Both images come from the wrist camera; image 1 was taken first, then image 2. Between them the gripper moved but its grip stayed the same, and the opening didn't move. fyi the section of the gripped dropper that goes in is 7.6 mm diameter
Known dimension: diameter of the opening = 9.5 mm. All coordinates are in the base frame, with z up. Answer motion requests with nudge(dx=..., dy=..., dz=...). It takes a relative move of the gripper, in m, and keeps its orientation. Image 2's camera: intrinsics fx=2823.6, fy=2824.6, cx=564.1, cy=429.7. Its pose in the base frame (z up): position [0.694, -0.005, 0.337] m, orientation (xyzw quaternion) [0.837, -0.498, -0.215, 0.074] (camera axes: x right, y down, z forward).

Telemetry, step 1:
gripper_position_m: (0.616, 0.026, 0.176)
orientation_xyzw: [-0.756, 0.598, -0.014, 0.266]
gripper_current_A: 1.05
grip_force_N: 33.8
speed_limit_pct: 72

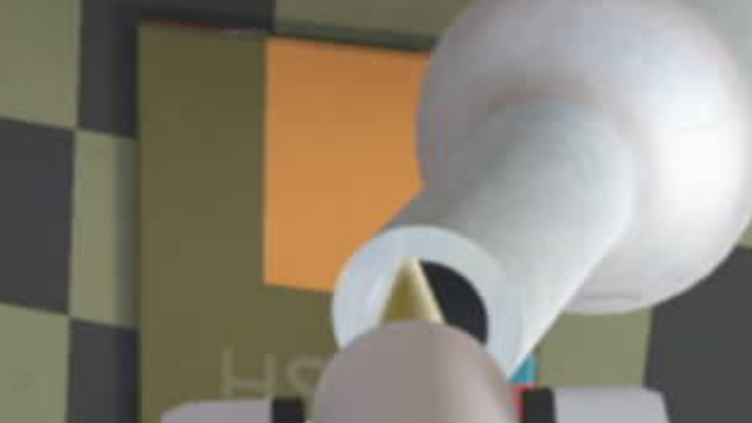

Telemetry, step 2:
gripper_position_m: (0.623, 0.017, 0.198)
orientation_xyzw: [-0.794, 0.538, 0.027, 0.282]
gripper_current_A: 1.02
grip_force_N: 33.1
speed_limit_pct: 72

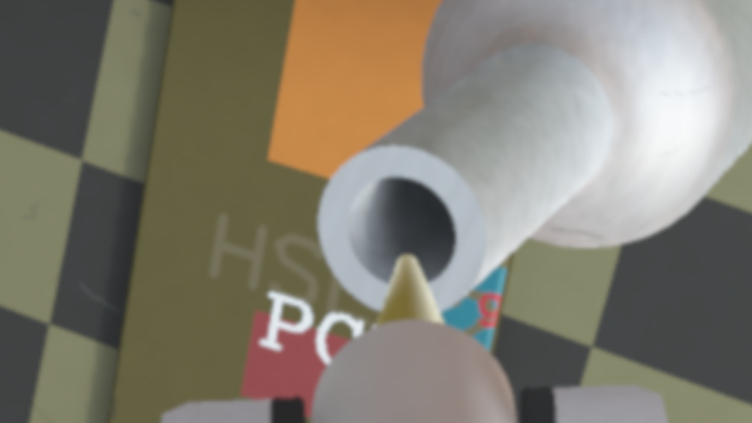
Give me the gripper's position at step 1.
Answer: (0.616, 0.026, 0.176)
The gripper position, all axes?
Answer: (0.623, 0.017, 0.198)
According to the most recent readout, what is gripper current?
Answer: 1.02 A
